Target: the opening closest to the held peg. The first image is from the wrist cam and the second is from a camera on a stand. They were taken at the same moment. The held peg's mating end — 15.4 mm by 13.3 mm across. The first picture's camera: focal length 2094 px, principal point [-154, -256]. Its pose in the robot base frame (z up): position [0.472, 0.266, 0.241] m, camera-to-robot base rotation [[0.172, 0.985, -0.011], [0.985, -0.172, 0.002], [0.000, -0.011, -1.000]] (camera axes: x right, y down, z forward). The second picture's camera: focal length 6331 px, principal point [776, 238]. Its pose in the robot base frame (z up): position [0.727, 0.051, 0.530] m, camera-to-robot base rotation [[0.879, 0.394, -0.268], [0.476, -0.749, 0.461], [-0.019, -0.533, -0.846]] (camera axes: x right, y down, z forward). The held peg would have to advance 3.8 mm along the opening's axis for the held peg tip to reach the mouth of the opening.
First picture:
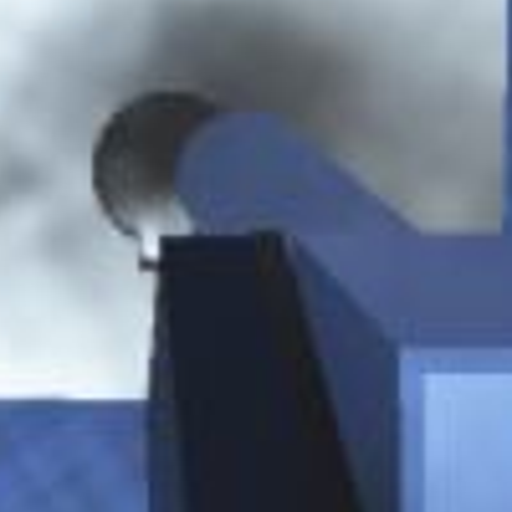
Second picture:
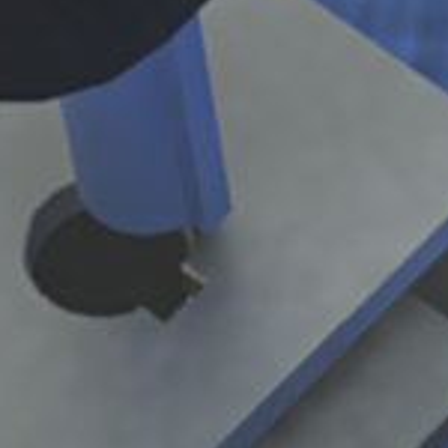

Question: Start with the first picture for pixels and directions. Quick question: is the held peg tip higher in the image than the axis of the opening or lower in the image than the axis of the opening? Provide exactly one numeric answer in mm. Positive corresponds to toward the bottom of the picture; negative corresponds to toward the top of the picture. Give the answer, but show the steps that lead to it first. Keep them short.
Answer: Leading end at [244, 178], opening at [171, 169]
Gap along the axis ≈ 3.8 mm
Pushed straight in, it lands at [236, 170]
Its miss has a component of 1.3 px toward the bottom of the picture
Scale that way ≈ 10.29 px/mm
Offset = 1.3 / 10.29 = 0.1 mm
Final answer: 0.1

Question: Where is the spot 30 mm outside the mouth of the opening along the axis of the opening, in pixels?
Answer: [228, 238]

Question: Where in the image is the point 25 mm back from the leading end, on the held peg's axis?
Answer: [300, 237]

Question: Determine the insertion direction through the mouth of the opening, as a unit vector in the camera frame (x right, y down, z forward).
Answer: [0.00, 0.01, 1.00]

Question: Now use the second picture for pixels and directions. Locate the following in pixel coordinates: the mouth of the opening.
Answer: [107, 245]

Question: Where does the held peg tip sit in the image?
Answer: [149, 177]

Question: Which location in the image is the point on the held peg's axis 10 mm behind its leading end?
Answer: [137, 118]

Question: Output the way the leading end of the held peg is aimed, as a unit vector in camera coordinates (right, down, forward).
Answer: [0.02, 0.53, 0.85]

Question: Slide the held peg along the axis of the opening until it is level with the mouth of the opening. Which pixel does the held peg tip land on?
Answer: [153, 200]

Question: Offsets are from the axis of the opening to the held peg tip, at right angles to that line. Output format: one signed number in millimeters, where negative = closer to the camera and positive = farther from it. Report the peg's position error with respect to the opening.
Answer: 3.9

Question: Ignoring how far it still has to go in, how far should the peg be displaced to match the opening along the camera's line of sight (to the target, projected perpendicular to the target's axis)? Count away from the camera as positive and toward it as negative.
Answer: -3.9 mm
